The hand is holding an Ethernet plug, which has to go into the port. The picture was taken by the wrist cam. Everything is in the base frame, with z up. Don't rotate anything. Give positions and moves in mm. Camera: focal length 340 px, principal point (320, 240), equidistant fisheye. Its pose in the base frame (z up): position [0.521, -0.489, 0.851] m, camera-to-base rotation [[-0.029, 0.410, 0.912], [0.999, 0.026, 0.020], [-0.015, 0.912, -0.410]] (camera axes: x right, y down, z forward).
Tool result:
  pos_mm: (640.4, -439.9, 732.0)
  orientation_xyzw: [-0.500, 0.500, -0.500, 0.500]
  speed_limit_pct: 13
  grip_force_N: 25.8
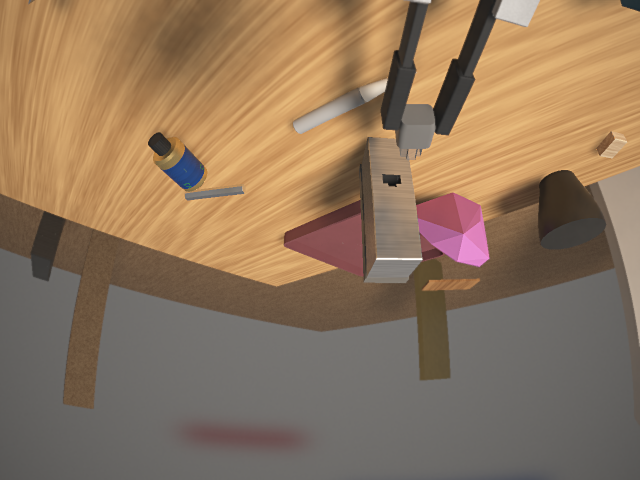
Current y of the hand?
-439.9 mm
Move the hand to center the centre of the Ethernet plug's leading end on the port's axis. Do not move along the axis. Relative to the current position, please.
(0.0, -4.1, -1.6)
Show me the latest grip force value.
25.8 N
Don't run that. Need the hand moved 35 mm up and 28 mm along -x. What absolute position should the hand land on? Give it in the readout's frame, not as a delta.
(612.4, -439.9, 767.0)
